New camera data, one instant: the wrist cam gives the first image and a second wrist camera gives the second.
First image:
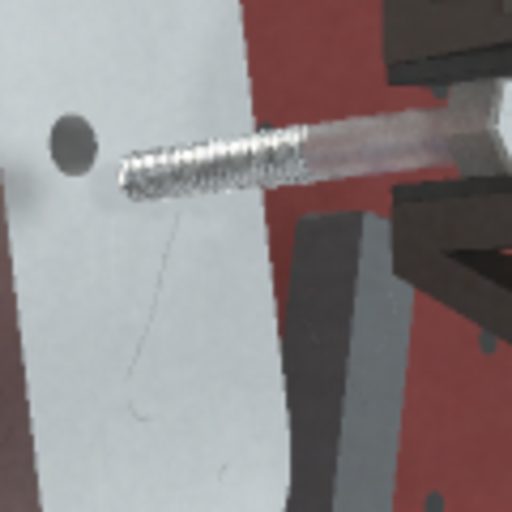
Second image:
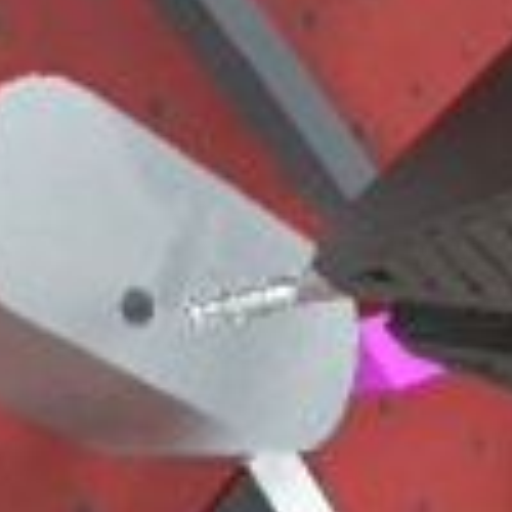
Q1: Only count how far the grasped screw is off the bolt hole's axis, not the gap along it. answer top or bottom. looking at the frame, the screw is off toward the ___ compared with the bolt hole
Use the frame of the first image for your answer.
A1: bottom
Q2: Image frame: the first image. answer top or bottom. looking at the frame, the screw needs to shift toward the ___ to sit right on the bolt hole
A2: top
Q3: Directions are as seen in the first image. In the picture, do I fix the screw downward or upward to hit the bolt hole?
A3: Fix it upward in the picture.
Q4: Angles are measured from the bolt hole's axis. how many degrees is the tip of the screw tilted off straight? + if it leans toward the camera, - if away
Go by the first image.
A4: +4°
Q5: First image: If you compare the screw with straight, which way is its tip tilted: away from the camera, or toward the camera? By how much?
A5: Toward the camera, 4 degrees
